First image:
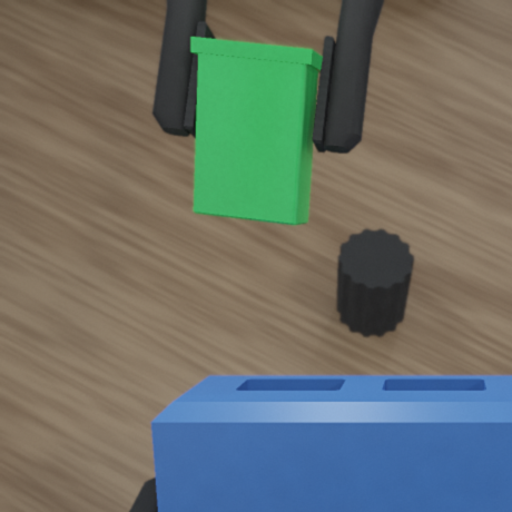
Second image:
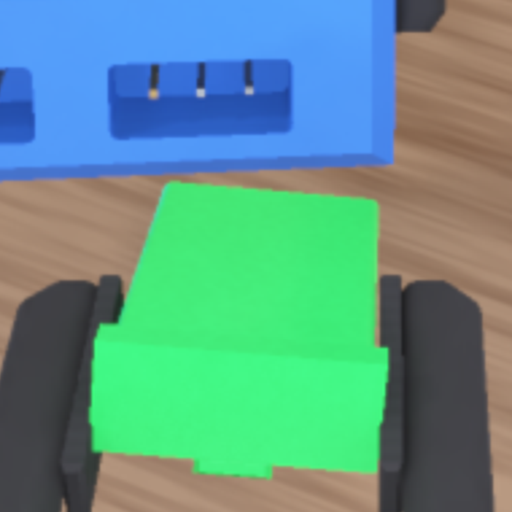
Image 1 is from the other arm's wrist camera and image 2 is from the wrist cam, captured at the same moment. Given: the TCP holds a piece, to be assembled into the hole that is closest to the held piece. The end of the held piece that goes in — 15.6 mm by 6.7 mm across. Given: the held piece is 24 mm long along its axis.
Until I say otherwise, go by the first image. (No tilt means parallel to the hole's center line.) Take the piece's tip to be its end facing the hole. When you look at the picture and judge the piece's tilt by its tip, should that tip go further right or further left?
The tip should go further right.
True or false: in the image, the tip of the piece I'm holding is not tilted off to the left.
False
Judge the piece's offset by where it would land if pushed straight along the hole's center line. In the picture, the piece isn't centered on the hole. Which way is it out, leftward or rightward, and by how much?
Leftward, 4.8 mm
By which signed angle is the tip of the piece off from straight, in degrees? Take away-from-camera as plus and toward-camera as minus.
+3.5°
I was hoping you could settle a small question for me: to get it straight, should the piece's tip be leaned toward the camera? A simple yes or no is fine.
Yes
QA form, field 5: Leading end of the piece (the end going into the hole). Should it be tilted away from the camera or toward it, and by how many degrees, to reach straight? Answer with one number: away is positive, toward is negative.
-3.5°
